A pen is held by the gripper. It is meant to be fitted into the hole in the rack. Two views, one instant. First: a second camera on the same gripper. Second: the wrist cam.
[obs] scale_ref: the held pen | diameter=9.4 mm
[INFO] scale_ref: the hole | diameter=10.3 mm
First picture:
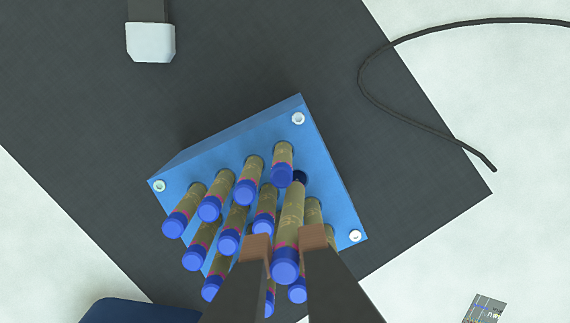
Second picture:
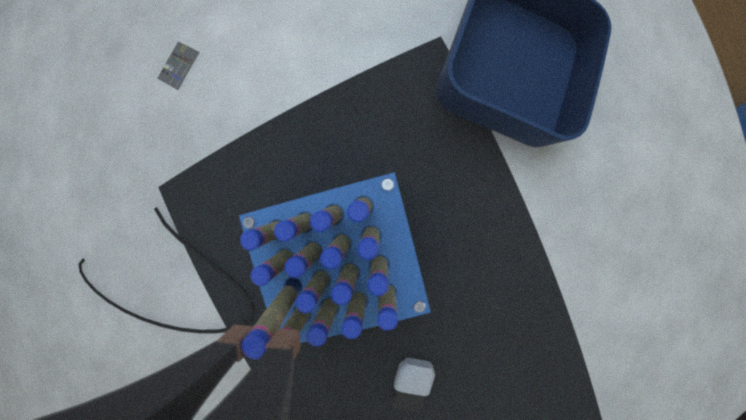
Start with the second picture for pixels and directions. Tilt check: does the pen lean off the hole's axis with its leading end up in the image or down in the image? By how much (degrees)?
0°
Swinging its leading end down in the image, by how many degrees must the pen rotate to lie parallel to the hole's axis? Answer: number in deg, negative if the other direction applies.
0
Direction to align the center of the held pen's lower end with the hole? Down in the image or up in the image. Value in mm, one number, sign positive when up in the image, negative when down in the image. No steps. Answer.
0
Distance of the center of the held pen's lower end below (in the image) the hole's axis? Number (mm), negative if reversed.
0
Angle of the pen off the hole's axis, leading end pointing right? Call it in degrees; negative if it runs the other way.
-4
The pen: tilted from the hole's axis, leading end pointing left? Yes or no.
yes
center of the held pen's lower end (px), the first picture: (297, 179)
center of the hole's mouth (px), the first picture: (297, 179)
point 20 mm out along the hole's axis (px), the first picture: (298, 191)
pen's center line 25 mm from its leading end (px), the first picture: (294, 195)
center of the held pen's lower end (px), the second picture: (293, 286)
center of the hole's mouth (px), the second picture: (293, 286)
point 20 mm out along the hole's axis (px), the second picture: (285, 295)
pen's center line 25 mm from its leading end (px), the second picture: (286, 298)
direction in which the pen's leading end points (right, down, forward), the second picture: [-0.04, -0.06, 1.00]
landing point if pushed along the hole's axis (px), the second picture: (293, 286)
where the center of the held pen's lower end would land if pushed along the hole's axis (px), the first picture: (297, 179)
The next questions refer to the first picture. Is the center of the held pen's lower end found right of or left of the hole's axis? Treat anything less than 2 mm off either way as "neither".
neither
